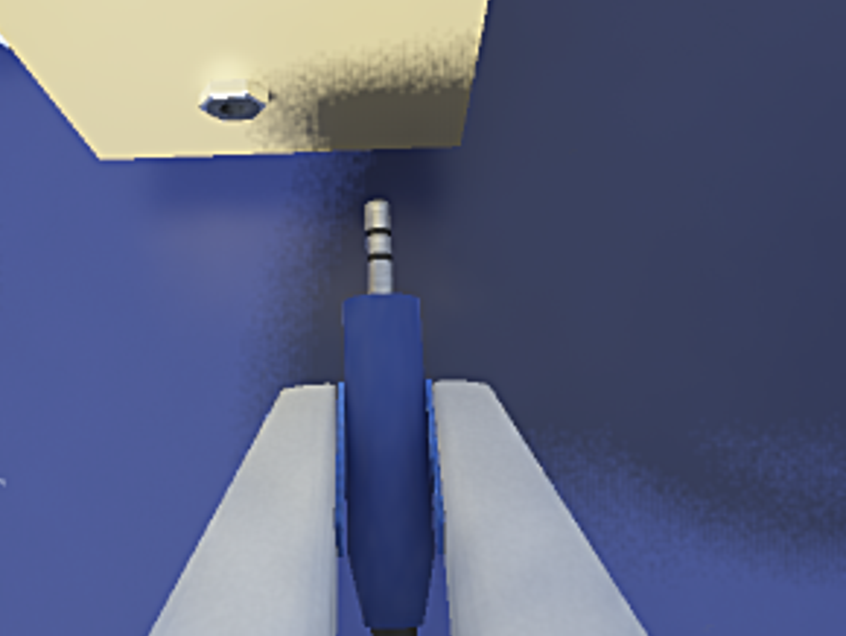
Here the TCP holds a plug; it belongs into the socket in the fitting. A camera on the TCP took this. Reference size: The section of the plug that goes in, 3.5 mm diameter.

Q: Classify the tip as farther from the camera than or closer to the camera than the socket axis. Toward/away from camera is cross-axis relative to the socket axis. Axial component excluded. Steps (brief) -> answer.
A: Tip at (377,202), socket at (233,109)
Gap along the axis ≈ 10.8 mm
Pushed straight in, it lands at (374,133)
Its miss has a component of 24.7 px farther from the camera
Scale that way ≈ 2.84 px/mm
Offset = 24.7 / 2.84 = 8.7 mm
Answer: farther
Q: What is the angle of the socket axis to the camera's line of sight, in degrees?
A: 65°
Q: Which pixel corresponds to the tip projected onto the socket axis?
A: (229,182)
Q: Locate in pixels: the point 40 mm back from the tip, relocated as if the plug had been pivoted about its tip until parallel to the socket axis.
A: (390,525)
